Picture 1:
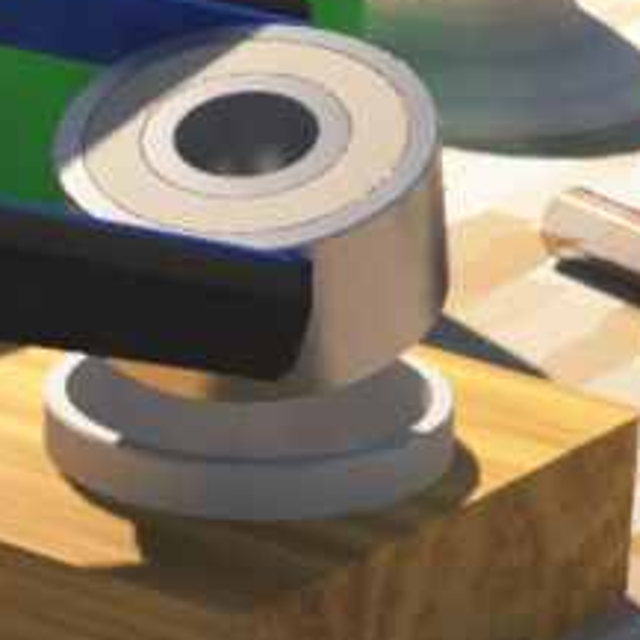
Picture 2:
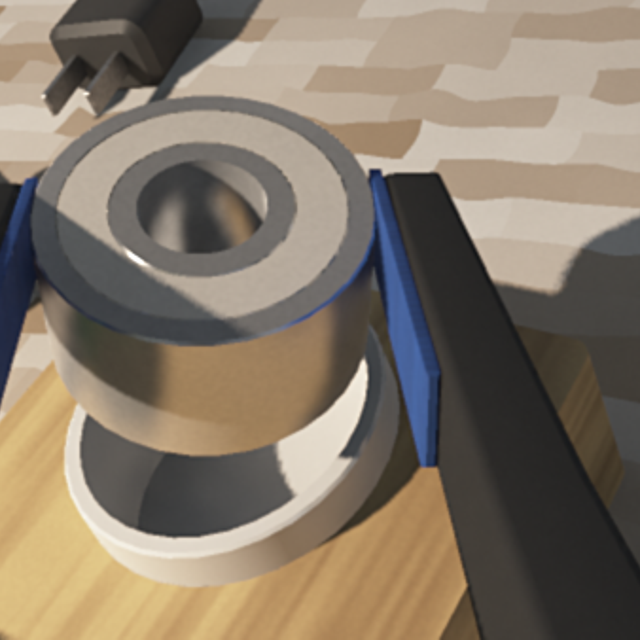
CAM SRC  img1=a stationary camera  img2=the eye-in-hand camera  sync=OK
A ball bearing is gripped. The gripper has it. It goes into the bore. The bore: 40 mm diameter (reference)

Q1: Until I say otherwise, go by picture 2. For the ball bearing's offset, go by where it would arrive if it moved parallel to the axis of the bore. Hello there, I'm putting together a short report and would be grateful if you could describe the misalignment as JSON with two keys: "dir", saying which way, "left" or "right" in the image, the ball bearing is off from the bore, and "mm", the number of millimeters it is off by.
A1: {"dir": "right", "mm": 4}
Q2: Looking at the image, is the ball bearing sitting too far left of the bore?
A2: No
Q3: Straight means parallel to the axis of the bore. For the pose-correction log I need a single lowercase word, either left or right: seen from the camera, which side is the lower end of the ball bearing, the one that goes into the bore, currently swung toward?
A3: left
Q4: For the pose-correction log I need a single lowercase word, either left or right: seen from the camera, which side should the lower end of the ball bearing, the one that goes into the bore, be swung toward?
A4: right
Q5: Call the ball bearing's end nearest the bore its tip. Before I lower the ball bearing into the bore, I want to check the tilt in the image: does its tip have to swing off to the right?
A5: Yes
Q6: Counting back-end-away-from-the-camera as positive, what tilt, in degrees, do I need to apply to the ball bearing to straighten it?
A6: 13 degrees
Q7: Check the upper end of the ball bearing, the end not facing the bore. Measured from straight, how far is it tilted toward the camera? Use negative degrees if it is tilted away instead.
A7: 13°
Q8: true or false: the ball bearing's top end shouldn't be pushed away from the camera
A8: false
